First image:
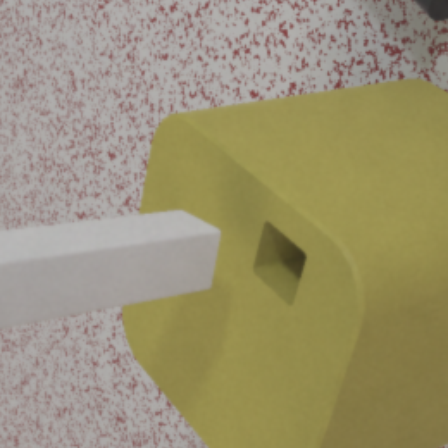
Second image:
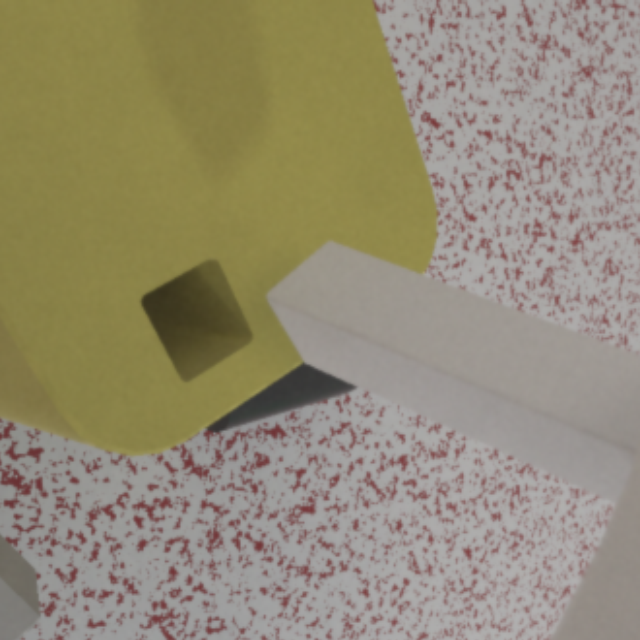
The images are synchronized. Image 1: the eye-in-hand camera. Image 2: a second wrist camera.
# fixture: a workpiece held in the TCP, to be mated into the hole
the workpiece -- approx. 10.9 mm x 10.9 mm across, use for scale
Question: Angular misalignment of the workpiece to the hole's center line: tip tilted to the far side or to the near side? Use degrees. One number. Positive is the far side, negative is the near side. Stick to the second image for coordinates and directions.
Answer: -2

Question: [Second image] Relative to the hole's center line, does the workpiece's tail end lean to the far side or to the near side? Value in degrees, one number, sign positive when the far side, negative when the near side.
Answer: 2

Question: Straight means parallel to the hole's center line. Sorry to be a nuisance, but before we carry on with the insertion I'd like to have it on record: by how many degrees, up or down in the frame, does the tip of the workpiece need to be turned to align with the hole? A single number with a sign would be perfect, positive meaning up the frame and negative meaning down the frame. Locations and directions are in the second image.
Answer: -9°

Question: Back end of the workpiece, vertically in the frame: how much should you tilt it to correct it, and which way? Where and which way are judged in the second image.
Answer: 9°, up

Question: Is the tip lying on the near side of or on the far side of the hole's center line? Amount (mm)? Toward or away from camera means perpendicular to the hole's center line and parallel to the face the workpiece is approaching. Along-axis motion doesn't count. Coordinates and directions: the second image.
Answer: far side, 7.0 mm

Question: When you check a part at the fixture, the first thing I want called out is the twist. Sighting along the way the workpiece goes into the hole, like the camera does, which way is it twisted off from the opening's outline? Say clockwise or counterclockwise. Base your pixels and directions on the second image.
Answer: counterclockwise

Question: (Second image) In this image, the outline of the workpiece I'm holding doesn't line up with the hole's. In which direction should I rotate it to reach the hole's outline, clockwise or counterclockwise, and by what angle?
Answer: Clockwise, 11°.
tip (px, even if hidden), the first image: (197, 248)
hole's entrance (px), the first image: (278, 263)
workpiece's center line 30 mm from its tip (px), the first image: (53, 270)
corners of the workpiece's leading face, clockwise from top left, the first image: (183, 213), (220, 232), (211, 284), (175, 263)
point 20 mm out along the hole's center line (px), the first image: (184, 288)
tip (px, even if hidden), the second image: (315, 301)
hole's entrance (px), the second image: (199, 320)
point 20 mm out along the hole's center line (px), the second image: (309, 340)
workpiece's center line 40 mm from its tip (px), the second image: (570, 406)
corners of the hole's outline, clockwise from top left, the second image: (137, 298), (215, 255), (255, 339), (183, 385)
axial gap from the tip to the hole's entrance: 11.6 mm
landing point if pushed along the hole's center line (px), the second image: (253, 291)
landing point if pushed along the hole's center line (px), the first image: (250, 235)
